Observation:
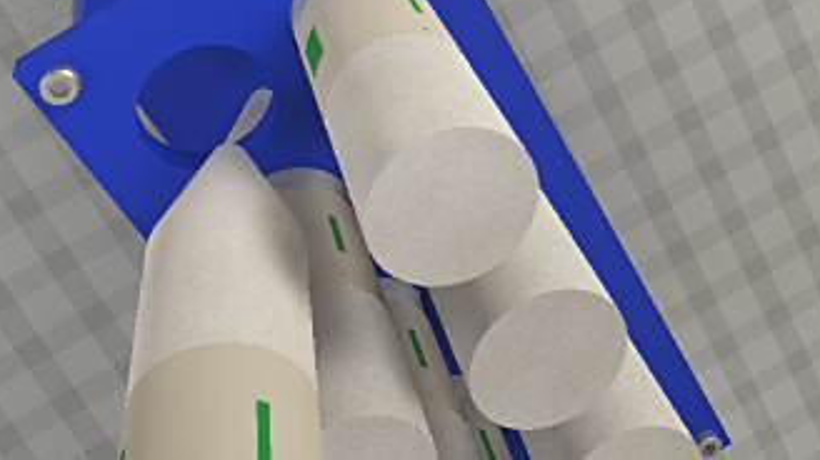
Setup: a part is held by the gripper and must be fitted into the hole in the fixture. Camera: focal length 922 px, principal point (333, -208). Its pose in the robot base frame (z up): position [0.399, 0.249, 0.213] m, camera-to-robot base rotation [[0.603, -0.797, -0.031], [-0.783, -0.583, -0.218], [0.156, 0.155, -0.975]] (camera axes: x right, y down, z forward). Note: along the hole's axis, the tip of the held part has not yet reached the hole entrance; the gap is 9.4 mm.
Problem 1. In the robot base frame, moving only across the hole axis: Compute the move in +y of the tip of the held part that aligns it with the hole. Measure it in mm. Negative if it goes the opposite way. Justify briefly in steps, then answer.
Move right ≈ -2.3 mm, along [0.70, -0.71, -0.05]
Move away from the camera ≈ -3.8 mm, along [-0.71, -0.69, -0.11]
y: -2.3 × -0.71 + -3.8 × -0.69 = 4.3 mm
So: +4.3

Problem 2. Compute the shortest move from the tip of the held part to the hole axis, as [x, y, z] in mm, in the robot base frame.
[1.1, 4.3, 0.5]

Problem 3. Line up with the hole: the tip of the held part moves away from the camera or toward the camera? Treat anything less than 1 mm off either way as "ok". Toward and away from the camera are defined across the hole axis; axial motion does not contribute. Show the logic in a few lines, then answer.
Leading end at (229, 157), hole at (207, 108)
Gap along the axis ≈ 9.4 mm
Pushed straight in, it lands at (223, 124)
Its miss has a component of 19.2 px away from the camera
Scale that way ≈ 5.0 px/mm
Offset = 19.2 / 5.0 = 3.8 mm
So: toward

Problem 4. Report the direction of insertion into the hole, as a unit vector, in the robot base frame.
[0.04, 0.11, -0.99]

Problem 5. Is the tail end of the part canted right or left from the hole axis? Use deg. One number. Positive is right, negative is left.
-7

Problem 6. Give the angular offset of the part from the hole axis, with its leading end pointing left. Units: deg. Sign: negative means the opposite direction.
-7

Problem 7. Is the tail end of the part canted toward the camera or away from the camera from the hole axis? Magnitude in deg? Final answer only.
away, 2 deg

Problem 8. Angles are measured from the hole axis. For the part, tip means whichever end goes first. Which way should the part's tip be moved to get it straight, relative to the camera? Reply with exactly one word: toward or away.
away

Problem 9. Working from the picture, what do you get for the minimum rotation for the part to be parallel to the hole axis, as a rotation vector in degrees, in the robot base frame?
[4, 7, 1]

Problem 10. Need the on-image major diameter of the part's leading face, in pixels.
35 px

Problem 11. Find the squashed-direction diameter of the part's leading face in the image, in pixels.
29 px

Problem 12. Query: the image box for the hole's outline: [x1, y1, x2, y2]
[135, 44, 276, 169]

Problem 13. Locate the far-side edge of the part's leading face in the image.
(231, 171)

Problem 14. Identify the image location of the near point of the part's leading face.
(226, 143)

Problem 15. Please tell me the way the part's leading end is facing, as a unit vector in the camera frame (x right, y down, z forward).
[-0.09, -0.31, 0.95]

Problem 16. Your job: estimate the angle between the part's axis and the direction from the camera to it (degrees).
39 deg
